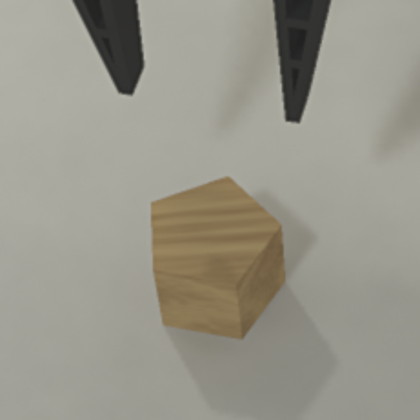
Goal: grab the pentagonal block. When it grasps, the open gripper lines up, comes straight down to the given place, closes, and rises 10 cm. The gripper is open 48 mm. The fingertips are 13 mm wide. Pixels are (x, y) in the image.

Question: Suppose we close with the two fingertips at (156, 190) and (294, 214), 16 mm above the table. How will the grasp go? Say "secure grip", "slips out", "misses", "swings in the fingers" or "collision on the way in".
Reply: slips out
